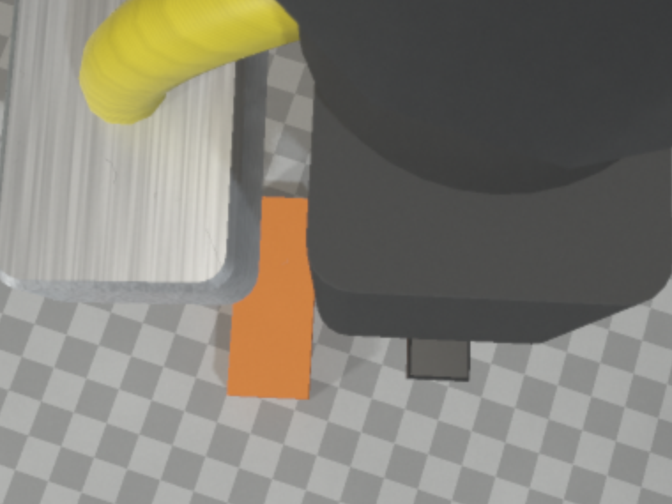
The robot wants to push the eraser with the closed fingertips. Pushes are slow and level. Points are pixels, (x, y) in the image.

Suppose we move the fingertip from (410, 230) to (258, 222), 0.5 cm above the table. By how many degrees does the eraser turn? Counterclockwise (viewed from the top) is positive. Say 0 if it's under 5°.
34
